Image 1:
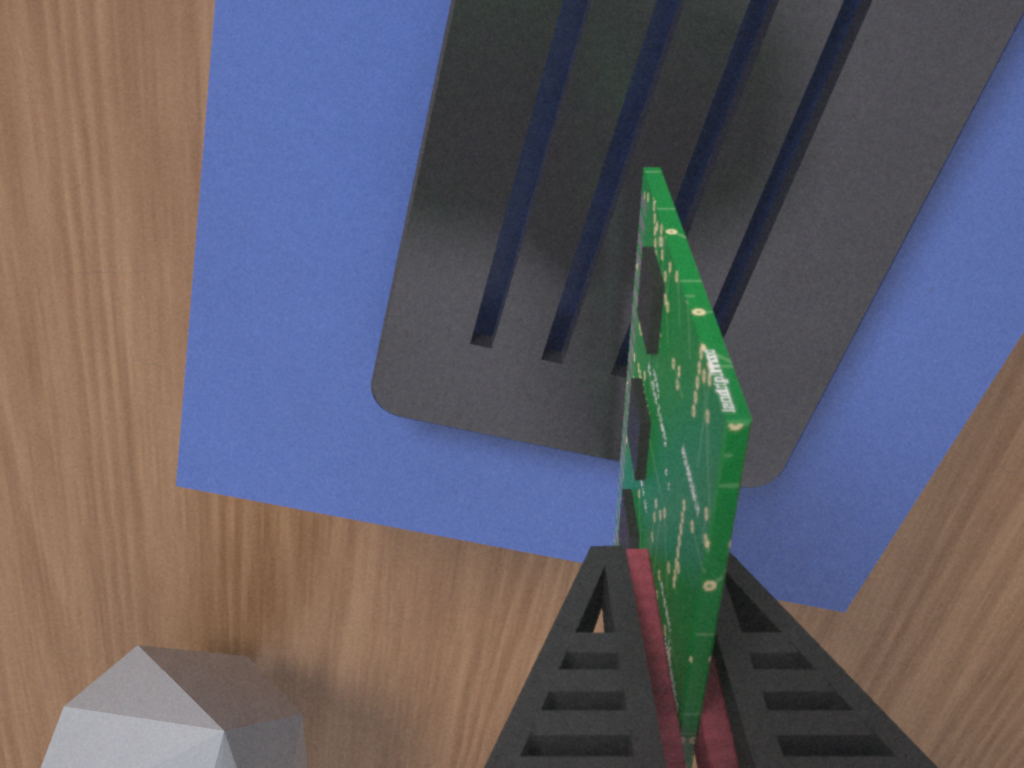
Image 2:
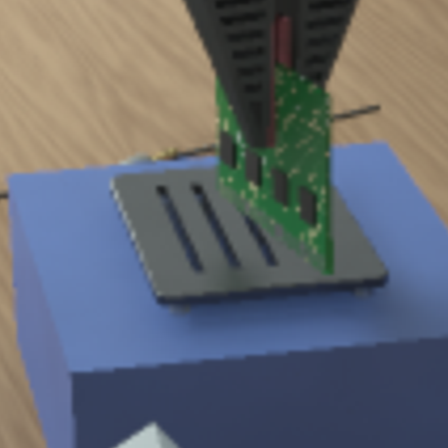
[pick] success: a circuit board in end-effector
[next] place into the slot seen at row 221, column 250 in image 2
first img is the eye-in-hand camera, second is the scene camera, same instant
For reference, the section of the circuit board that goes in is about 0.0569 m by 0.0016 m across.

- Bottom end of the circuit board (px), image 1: (631, 409)
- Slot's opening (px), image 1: (708, 148)
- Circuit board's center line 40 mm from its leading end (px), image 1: (686, 708)
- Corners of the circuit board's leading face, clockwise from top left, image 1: (642, 175), (659, 175), (622, 585), (609, 585)
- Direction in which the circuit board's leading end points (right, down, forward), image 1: [0.00, -0.55, 0.83]
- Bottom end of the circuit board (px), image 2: (273, 233)
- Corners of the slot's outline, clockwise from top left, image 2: (223, 181), (234, 180), (279, 264), (268, 265)
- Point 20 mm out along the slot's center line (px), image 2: (248, 141)
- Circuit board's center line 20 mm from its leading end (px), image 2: (272, 150)
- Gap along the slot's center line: 7.6 mm
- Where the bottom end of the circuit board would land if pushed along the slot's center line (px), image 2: (274, 264)
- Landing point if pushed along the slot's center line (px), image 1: (624, 373)
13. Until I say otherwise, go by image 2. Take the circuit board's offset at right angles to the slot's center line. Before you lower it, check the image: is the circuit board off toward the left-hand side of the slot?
No
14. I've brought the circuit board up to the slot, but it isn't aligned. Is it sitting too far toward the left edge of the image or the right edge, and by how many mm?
The right edge, 5.3 mm
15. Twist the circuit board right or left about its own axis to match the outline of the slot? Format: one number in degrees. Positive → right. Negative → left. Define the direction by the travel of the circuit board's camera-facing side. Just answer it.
-14
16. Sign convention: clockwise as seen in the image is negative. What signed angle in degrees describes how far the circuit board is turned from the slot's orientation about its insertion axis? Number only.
14
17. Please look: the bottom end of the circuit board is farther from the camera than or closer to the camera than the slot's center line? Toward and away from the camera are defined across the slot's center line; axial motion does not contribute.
Closer
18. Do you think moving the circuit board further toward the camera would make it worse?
Yes
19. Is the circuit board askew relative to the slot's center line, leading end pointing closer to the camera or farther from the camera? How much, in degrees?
0°
